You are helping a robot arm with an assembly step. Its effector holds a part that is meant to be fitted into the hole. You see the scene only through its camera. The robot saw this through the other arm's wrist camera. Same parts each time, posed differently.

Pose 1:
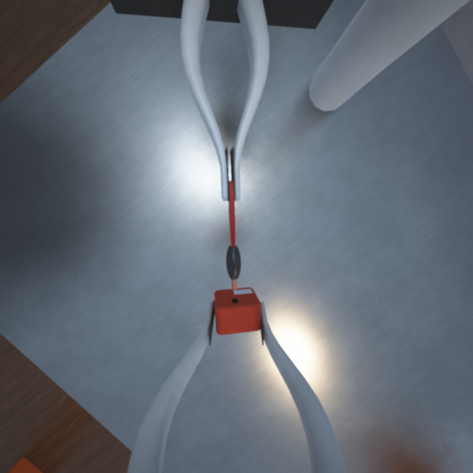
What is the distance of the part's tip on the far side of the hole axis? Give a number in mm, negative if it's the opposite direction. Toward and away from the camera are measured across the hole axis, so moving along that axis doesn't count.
0
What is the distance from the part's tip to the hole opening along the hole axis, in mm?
7

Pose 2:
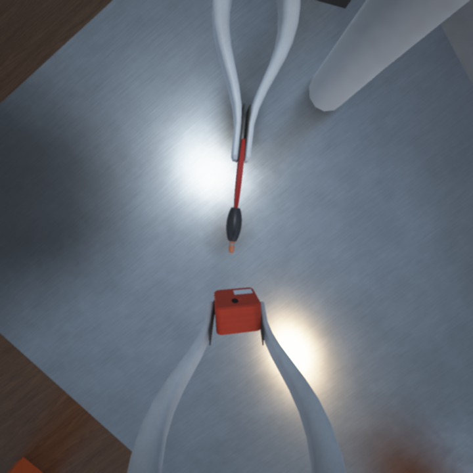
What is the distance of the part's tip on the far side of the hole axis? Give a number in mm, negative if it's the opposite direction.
1
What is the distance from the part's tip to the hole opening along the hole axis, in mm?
29

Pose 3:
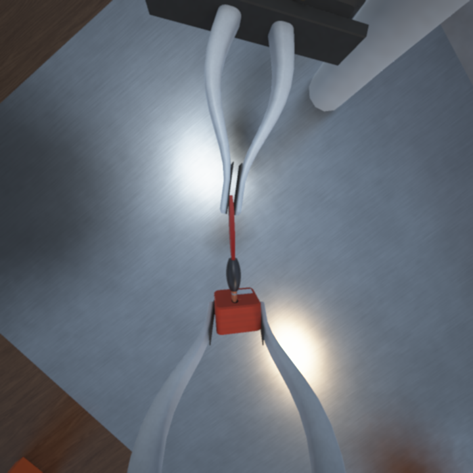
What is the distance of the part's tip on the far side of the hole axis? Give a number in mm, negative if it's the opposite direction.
0
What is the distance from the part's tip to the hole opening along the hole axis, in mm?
0

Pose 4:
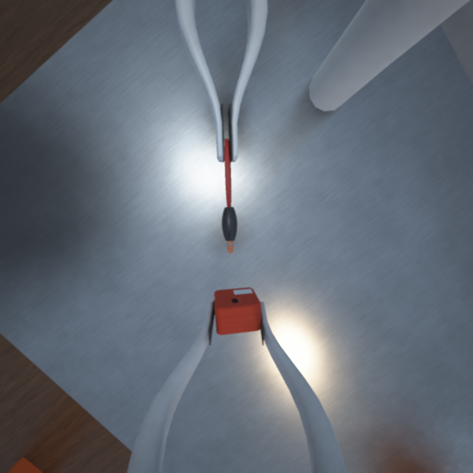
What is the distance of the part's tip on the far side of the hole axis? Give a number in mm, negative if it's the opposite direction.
-1
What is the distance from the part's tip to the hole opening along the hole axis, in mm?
29

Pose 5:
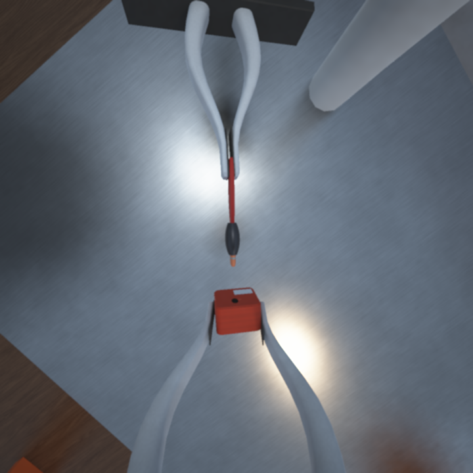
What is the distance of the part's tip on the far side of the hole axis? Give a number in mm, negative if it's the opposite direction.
3
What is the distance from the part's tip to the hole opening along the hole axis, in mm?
20

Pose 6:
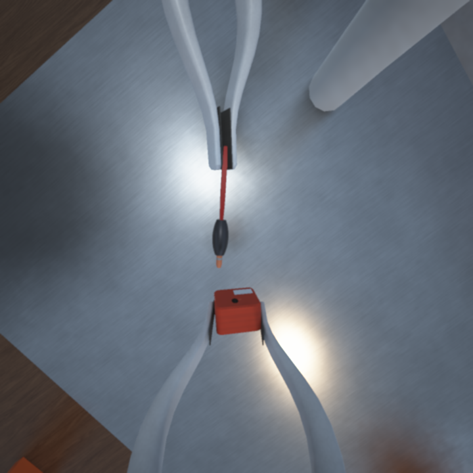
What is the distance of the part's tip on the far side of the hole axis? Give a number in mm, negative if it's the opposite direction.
-7
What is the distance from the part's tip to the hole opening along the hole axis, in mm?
23
